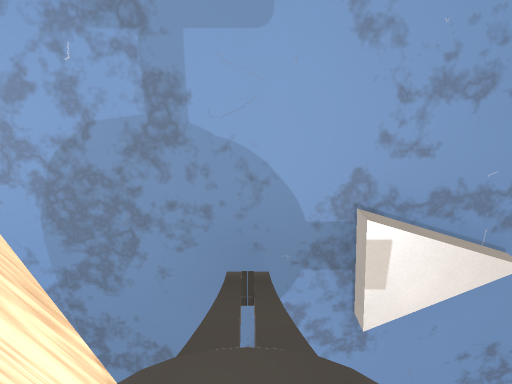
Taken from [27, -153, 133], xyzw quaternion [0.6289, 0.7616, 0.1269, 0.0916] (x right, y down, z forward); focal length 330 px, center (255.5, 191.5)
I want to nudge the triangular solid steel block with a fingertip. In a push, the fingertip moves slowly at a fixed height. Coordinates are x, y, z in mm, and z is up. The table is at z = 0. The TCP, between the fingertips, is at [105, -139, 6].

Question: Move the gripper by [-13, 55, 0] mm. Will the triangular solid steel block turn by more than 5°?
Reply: No
